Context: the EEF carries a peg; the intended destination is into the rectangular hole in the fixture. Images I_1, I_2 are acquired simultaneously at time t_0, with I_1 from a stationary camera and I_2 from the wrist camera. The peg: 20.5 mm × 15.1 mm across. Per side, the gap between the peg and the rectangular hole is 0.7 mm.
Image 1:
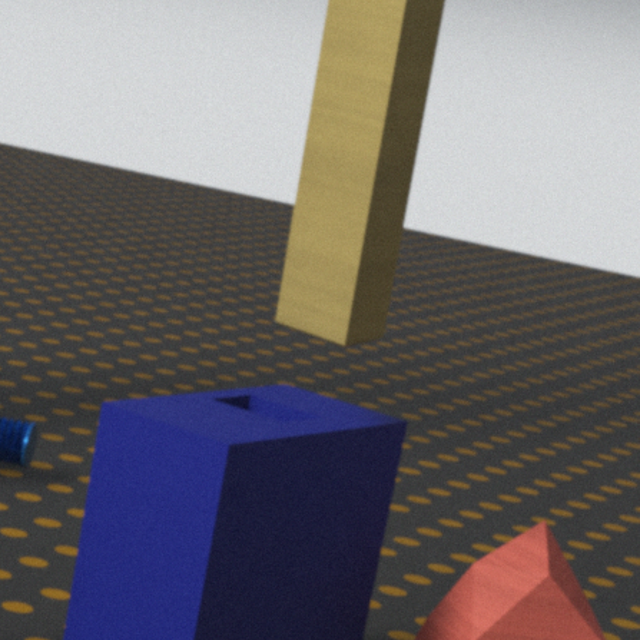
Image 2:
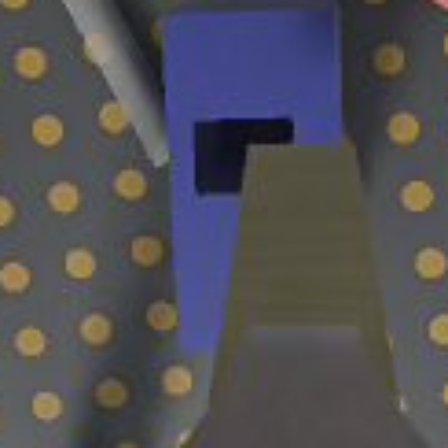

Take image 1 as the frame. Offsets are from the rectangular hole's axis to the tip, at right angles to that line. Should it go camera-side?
No.

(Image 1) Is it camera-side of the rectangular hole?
Yes.

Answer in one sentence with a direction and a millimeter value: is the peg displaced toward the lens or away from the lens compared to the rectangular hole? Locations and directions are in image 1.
It is displaced 8 mm toward the lens.

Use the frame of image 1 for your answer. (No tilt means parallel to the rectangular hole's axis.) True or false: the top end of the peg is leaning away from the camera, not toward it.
False

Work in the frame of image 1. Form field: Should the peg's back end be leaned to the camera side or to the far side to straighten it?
The back end should be leaned 6° to the far side.

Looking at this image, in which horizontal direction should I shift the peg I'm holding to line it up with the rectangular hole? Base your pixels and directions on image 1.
To the left.

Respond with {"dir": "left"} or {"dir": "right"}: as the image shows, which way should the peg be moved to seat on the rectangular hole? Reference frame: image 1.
{"dir": "left"}
